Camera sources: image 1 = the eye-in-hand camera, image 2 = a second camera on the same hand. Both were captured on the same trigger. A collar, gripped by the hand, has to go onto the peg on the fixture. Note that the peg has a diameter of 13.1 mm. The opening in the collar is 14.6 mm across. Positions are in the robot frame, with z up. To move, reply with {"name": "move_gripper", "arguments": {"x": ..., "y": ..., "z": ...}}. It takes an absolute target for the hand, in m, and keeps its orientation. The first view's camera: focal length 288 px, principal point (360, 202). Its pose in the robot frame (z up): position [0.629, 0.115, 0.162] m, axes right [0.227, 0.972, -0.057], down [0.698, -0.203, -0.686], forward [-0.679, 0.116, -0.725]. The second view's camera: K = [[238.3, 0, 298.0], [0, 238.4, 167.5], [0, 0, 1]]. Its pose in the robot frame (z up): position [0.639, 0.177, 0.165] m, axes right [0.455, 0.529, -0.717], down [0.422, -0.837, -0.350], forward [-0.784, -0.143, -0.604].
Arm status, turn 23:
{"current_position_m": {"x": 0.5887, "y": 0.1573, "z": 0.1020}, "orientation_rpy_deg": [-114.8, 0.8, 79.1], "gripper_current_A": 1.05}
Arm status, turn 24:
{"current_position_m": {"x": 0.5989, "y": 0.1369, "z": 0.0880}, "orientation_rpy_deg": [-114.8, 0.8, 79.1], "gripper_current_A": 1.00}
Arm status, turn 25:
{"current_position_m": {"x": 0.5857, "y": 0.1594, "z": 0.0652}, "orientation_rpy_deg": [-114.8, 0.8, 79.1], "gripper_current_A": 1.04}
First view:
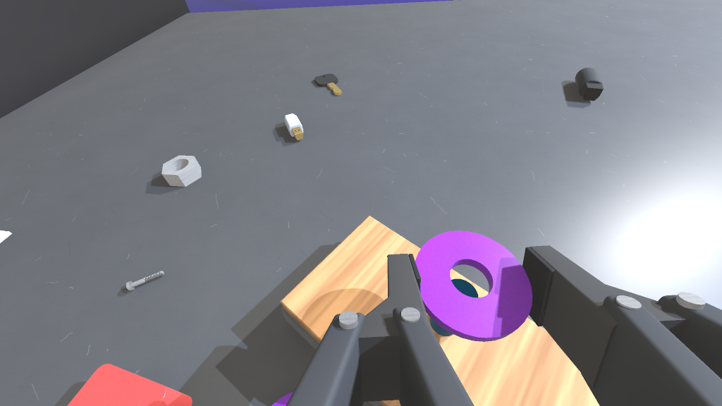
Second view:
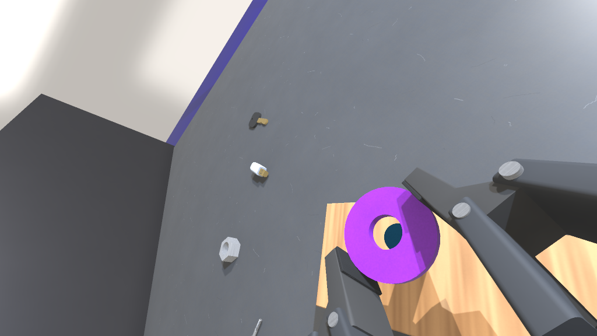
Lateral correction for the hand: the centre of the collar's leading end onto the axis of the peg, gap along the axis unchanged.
{"name": "move_gripper", "arguments": {"x": 0.5859, "y": 0.1593, "z": 0.0652}}
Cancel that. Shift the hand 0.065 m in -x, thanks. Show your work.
Now at {"x": 0.5857, "y": 0.1594, "z": 0.0652}
Move by {"x": -0.0650, "y": 0.0000, "z": 0.0000}
x: 0.5857 - 0.0650 = 0.5207
y: 0.1594 + 0.0000 = 0.1594
z: 0.0652 + 0.0000 = 0.0652
=> {"name": "move_gripper", "arguments": {"x": 0.5207, "y": 0.1594, "z": 0.0652}}
